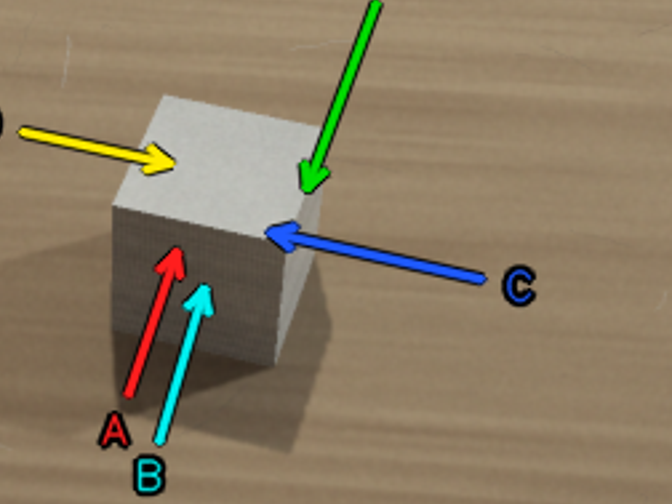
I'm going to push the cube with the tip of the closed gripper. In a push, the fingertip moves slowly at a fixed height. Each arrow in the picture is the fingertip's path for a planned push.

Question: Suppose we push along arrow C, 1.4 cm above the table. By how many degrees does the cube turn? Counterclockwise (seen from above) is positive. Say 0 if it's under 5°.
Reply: 0
